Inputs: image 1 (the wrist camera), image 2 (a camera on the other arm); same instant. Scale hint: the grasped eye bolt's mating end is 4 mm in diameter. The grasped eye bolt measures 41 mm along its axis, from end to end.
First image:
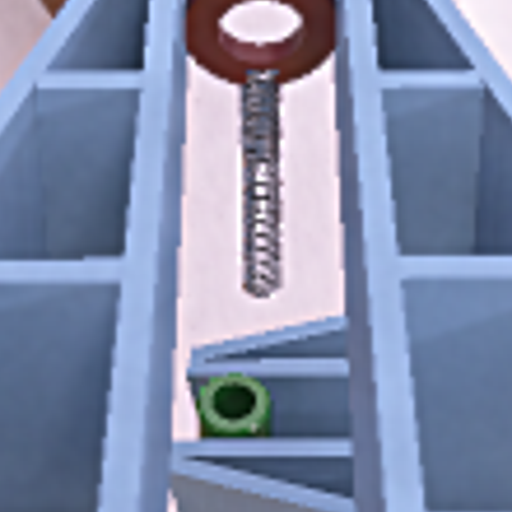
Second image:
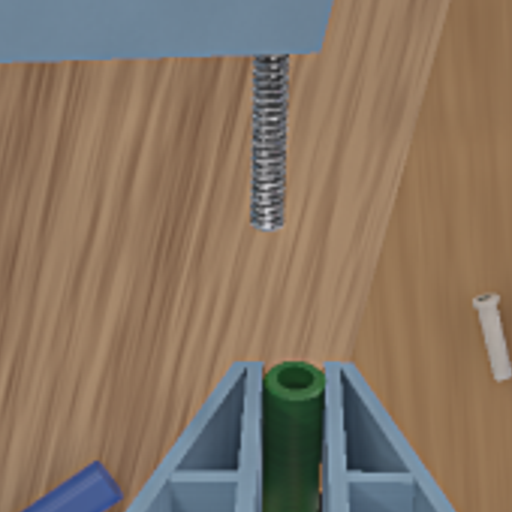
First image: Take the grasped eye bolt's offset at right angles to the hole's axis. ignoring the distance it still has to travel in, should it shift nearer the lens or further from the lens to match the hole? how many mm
further from the lens, 4.6 mm

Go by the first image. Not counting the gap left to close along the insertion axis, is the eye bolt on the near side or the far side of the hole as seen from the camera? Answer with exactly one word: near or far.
near

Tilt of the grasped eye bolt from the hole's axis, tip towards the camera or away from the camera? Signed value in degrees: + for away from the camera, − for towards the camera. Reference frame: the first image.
0.0

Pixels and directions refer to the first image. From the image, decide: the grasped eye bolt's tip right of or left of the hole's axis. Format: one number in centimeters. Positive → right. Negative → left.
+0.29

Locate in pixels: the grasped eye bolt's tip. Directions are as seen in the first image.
(261, 284)

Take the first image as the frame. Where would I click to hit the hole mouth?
(233, 401)

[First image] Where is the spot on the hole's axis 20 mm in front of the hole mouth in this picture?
(231, 279)

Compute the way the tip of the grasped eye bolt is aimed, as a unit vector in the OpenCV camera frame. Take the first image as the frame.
[-0.02, 0.76, 0.65]

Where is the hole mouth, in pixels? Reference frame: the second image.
(295, 378)

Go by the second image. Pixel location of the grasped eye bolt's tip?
(267, 223)

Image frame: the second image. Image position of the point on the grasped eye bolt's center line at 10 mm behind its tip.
(269, 144)

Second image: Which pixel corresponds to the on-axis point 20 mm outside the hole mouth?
(301, 244)

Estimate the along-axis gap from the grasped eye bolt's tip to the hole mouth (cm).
2.49

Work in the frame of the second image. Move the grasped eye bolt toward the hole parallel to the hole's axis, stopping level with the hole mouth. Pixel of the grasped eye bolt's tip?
(262, 395)

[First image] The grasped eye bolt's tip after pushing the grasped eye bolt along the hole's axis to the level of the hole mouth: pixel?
(261, 437)

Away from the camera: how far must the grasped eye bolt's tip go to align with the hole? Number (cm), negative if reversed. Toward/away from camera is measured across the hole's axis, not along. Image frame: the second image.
+0.37

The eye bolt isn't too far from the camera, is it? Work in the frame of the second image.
No, it isn't.
